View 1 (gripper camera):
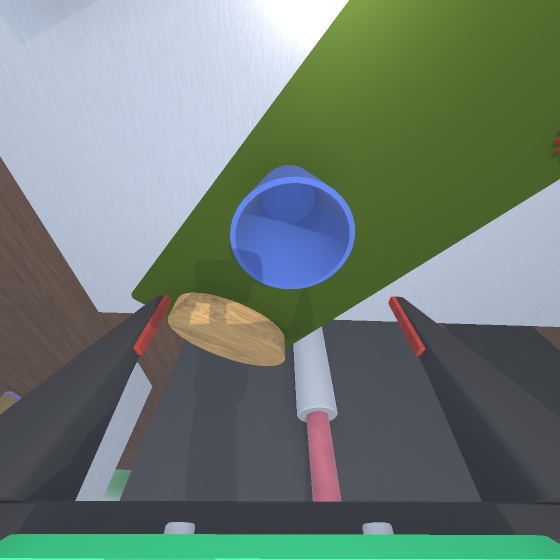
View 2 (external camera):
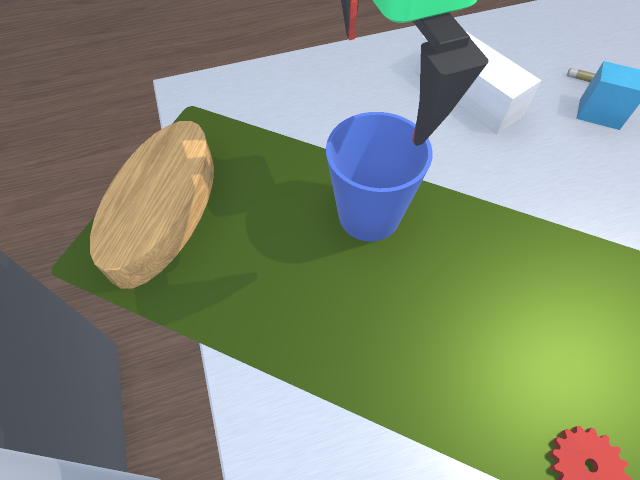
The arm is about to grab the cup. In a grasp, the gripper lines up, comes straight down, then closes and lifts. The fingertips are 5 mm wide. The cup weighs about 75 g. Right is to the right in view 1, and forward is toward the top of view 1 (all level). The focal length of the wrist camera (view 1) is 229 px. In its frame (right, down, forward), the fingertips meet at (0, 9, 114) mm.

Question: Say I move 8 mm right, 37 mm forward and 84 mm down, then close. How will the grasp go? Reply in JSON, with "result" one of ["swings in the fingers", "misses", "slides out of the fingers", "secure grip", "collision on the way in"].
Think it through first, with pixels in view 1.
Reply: Open fingertips: (212, 174) and (371, 175)
Their height above the table: 66 mm
Way in: clear.
The fingers overlap it by 28 mm from their tips.
They meet a corner or a slope.
That's too steep for friction to hold.
Answer: {"result": "slides out of the fingers"}
